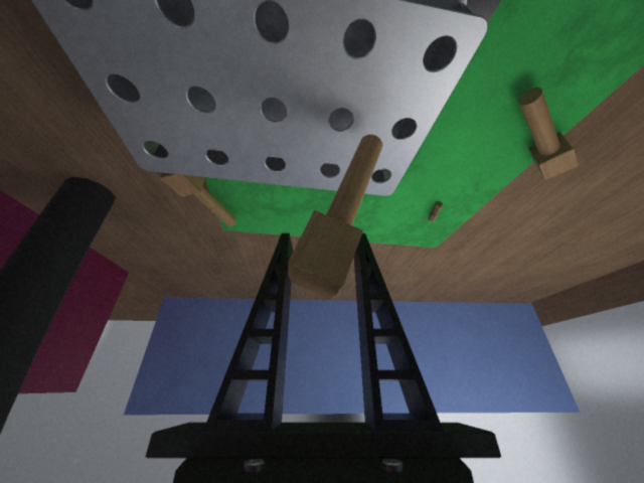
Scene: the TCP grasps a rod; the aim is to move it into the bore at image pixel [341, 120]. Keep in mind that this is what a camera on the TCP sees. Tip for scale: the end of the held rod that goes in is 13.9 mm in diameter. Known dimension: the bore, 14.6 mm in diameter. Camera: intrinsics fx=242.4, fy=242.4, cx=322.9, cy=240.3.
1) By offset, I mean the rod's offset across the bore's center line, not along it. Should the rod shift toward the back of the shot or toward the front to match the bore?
Toward the front
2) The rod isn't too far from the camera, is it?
Yes, it is.
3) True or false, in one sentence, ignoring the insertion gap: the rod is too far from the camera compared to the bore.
True, it is too far from the camera.
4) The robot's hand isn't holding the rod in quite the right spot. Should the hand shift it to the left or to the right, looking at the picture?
It should shift it to the left.
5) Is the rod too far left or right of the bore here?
right
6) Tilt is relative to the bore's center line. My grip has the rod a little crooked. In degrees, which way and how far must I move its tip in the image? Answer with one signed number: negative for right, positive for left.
21°
